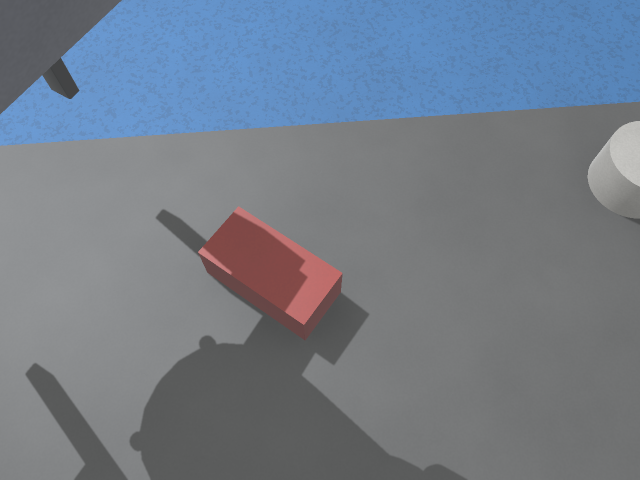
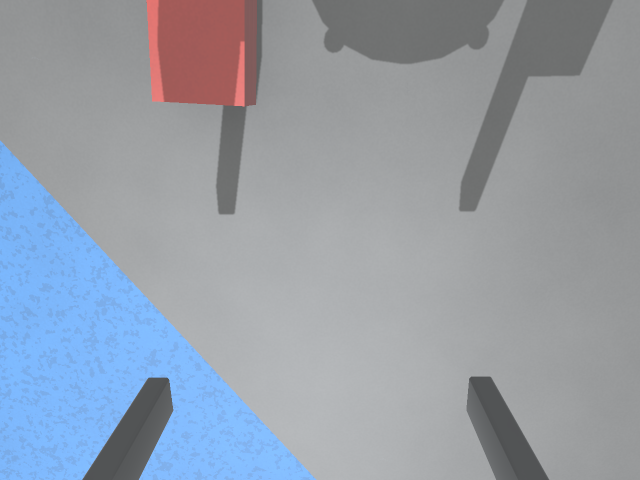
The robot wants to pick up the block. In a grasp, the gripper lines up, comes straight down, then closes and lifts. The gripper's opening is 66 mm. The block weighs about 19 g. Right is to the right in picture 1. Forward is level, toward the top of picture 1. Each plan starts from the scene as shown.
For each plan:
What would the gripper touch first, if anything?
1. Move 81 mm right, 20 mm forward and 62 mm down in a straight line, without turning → The table
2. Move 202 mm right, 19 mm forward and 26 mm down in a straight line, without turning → Nothing
